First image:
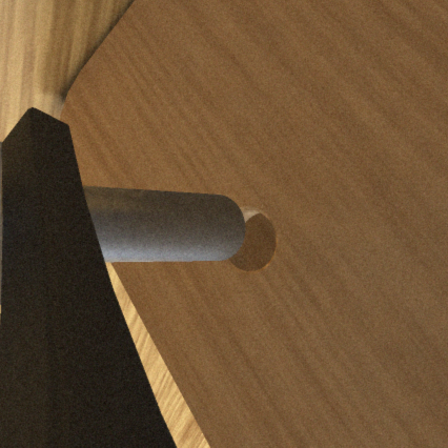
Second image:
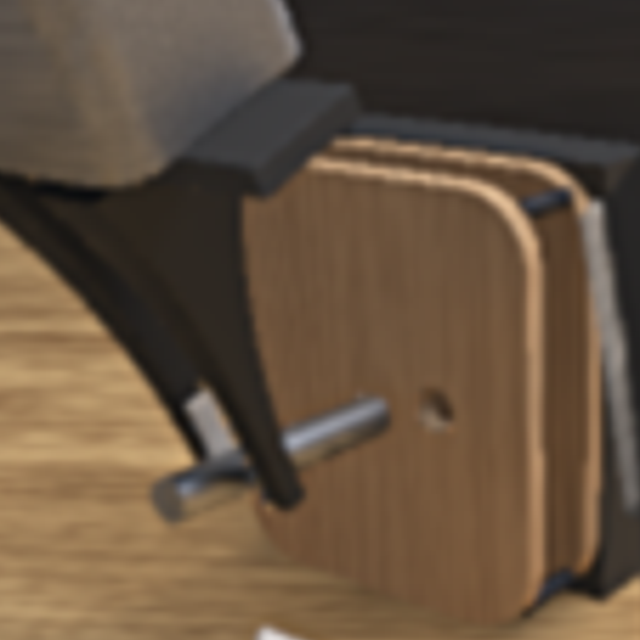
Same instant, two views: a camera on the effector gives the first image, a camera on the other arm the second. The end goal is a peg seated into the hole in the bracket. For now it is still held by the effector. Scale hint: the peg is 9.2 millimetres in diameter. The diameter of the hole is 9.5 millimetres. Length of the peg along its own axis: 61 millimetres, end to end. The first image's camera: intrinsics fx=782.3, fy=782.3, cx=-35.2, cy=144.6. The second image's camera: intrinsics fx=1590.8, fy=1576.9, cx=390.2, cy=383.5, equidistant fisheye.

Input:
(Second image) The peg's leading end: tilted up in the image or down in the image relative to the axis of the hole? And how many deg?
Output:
down, 1°
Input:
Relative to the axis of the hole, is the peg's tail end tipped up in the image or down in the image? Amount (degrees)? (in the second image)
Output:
up, 1°
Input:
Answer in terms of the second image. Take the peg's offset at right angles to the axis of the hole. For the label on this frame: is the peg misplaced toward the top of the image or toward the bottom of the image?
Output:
Top
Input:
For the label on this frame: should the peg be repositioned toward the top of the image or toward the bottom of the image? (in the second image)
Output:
Bottom
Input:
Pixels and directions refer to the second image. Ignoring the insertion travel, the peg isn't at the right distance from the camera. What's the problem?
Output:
It's too far from the camera.
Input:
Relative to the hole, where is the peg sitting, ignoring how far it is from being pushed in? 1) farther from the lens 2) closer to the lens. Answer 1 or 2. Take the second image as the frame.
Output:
1
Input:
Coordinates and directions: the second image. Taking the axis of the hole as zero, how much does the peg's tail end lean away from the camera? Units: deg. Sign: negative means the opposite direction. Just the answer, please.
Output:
-3
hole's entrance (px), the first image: [246, 240]
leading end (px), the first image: [216, 227]
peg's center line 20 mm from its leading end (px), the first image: [116, 224]
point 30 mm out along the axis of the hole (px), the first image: [109, 227]
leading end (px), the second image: [373, 415]
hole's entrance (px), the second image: [434, 410]
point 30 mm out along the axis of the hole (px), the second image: [342, 454]
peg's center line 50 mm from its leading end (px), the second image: [207, 484]
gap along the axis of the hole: 14.5 mm
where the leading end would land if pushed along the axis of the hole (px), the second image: [416, 395]
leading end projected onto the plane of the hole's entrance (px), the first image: [277, 233]
